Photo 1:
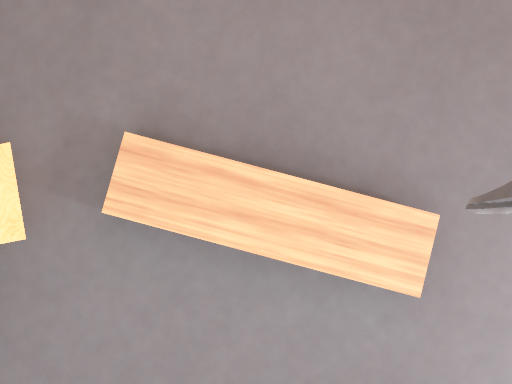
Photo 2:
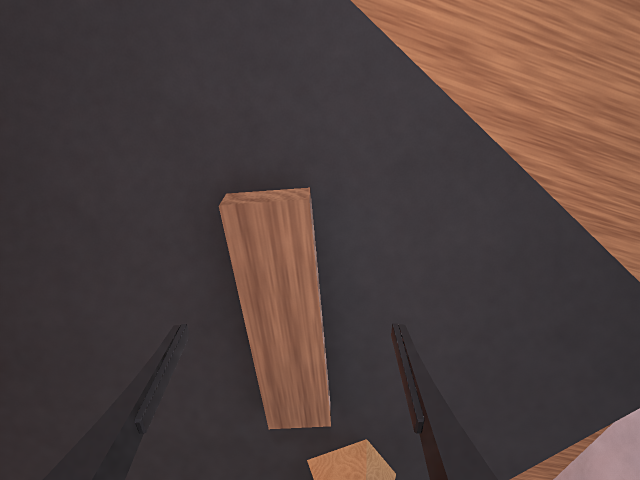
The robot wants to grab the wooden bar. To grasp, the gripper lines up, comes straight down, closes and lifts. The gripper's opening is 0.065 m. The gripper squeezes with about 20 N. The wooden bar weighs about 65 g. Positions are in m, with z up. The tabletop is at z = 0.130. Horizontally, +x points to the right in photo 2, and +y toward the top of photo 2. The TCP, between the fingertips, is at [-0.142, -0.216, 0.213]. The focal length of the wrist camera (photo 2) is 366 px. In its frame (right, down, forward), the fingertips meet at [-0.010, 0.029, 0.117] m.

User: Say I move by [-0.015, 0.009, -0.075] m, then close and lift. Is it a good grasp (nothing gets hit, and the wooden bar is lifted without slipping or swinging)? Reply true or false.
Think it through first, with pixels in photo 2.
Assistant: Open fingertips: [203, 210] and [336, 210]
Their height above the table: 0.008 m
Way in: clear.
The fingers overlap it by 0.008 m from their tips.
Width at the pads: 0.042 m
Once gripped, the pads press on it head-on.
Weight: about 65 g
Center of mass: [286, 326], 0.074 m horizontally from the middle of where it's gripped
The pads can hold that.
Answer: true

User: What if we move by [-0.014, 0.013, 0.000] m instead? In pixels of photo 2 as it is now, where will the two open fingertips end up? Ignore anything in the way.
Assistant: [134, 295] and [348, 295]

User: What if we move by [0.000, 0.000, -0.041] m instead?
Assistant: [219, 261] and [374, 261]
